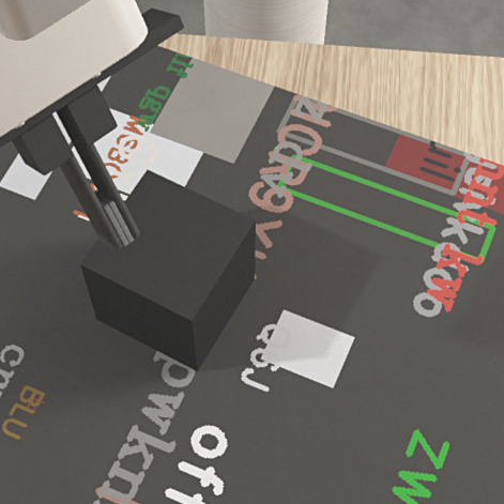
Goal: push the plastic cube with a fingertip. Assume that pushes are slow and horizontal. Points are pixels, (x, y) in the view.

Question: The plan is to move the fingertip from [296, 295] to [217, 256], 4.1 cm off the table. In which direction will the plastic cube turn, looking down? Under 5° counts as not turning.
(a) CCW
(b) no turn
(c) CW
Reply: a
